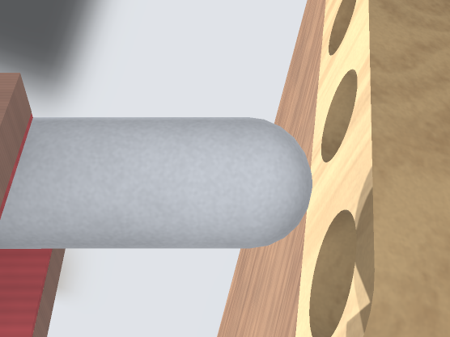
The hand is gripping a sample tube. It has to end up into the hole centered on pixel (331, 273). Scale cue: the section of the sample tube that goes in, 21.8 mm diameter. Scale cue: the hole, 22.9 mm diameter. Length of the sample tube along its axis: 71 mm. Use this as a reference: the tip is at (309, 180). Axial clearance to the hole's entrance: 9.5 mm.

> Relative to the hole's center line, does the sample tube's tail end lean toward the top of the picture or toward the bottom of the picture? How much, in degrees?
18° down
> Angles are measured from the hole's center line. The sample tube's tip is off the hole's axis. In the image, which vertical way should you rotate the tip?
Down
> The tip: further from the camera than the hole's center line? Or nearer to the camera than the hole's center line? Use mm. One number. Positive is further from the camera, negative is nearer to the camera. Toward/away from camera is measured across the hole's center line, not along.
-7.2
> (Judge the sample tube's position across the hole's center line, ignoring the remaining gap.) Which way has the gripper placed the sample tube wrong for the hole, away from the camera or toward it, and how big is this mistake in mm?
Toward the camera, 7.2 mm.
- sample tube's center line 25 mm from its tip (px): (166, 180)
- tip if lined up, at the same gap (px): (280, 256)
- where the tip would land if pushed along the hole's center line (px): (362, 198)
